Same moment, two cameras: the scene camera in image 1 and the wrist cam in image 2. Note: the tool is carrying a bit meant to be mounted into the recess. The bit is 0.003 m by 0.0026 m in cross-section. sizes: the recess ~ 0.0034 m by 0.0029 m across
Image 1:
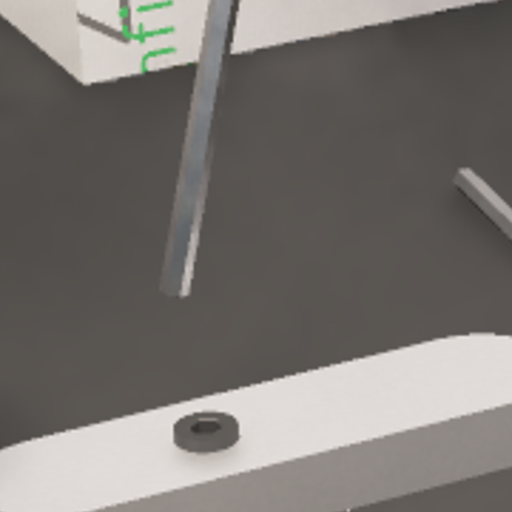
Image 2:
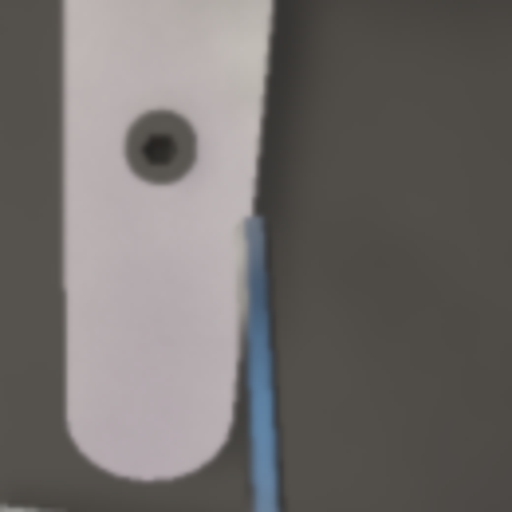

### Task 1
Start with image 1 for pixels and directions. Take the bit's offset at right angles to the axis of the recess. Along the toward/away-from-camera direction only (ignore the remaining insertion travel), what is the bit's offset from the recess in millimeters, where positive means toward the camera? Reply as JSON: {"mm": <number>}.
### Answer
{"mm": -8}
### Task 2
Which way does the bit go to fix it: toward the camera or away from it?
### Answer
Toward the camera, 8 mm.
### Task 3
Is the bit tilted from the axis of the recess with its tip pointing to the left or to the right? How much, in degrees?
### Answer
Left, 14°
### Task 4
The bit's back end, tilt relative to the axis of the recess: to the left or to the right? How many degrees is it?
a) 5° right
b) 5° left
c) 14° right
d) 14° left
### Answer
c
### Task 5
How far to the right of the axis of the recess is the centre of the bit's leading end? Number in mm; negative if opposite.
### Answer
-2
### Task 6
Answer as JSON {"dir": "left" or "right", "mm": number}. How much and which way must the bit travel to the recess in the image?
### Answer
{"dir": "right", "mm": 2}
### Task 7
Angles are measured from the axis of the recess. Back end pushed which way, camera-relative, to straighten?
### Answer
Toward the camera.
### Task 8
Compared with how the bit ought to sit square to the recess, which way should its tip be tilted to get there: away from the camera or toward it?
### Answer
Away from the camera
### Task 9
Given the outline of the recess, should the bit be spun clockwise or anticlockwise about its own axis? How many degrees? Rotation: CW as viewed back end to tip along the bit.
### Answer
Hard to tell from this view: somewhere between 19° clockwise and 10° anticlockwise. I'd look again from closer, or from another side.
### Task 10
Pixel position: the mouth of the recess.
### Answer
(205, 425)
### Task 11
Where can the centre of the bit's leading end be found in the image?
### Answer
(173, 294)
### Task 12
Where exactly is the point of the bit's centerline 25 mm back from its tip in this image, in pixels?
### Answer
(214, 55)
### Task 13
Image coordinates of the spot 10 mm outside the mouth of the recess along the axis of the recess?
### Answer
(198, 335)
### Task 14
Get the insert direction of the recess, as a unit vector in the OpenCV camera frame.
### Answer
[0.09, 0.90, 0.43]
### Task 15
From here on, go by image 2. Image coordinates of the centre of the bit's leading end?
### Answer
(252, 225)
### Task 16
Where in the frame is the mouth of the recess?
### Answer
(160, 151)
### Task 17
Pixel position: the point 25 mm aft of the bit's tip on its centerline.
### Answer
(262, 464)
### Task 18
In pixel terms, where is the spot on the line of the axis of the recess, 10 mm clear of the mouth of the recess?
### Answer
(160, 206)
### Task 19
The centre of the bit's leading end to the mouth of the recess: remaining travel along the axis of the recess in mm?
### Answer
11 mm
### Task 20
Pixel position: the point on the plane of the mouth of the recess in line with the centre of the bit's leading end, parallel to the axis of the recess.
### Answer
(247, 162)
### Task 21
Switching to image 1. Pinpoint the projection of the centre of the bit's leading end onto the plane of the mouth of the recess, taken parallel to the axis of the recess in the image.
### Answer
(181, 395)
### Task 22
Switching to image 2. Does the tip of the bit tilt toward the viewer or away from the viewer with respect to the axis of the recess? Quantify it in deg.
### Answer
Toward, 15°
